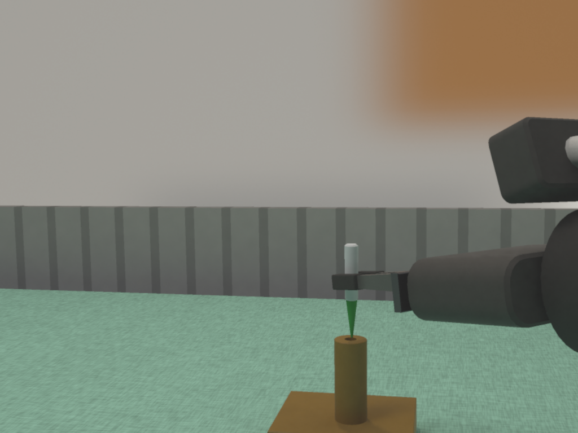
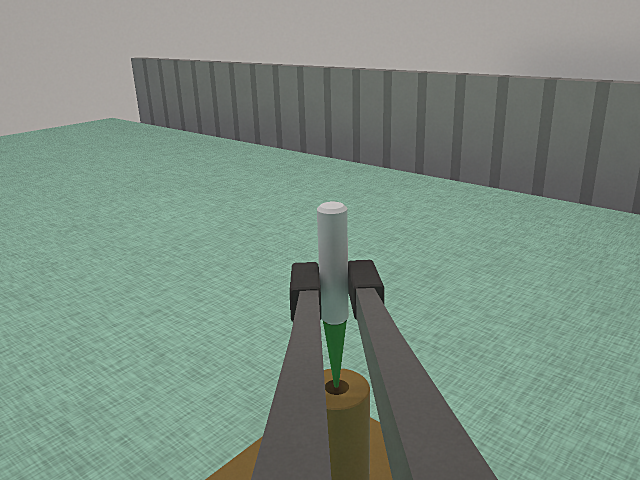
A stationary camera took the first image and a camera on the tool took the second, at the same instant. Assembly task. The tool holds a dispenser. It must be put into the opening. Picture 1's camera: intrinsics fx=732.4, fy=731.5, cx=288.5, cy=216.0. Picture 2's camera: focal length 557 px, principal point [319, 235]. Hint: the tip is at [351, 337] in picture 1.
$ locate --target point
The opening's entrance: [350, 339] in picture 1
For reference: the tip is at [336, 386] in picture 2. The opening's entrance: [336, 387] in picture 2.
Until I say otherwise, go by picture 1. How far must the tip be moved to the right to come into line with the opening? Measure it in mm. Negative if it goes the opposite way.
-1
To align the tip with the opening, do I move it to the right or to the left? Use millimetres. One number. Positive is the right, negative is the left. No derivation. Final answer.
-1
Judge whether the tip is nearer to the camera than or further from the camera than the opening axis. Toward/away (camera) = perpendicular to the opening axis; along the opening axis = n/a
nearer
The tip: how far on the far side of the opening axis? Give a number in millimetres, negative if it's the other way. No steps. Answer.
-1
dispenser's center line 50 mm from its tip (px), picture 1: [351, 258]
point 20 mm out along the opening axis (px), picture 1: [350, 307]
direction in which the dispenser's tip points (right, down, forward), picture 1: [0.01, 0.99, 0.10]
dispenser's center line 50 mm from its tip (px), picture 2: [332, 236]
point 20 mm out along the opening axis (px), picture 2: [335, 331]
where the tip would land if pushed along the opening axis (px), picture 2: [336, 390]
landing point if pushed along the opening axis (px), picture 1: [351, 339]
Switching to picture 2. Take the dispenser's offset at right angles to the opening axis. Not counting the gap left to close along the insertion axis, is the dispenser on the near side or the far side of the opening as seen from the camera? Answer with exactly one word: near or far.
near
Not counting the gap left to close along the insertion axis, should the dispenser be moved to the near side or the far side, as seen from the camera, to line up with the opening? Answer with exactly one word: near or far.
far
